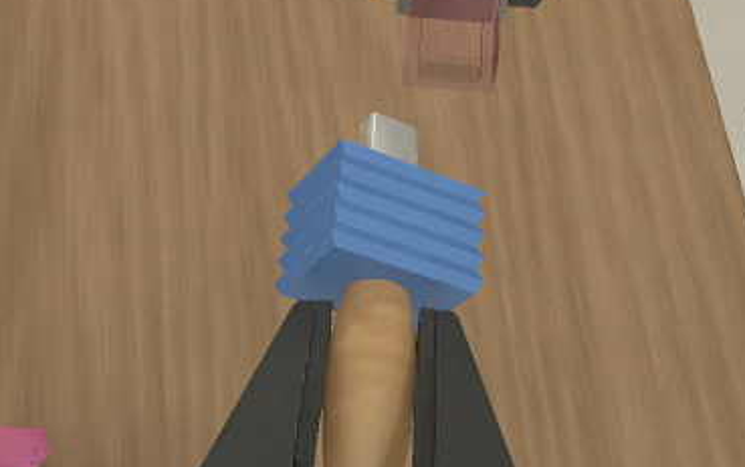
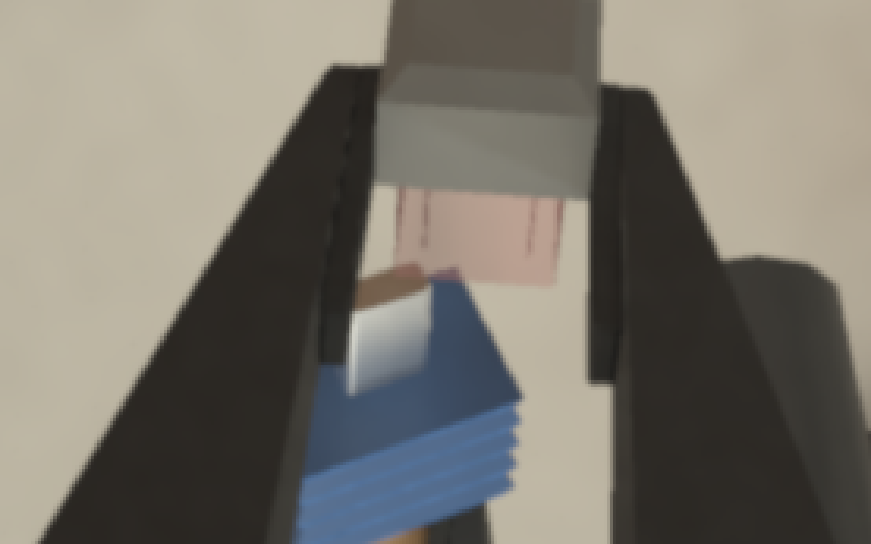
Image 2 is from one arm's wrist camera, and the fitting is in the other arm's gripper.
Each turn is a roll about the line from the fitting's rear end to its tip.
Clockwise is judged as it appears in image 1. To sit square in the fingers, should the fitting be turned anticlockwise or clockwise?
anticlockwise
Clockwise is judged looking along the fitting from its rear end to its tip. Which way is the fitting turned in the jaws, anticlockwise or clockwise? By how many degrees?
clockwise, 27°
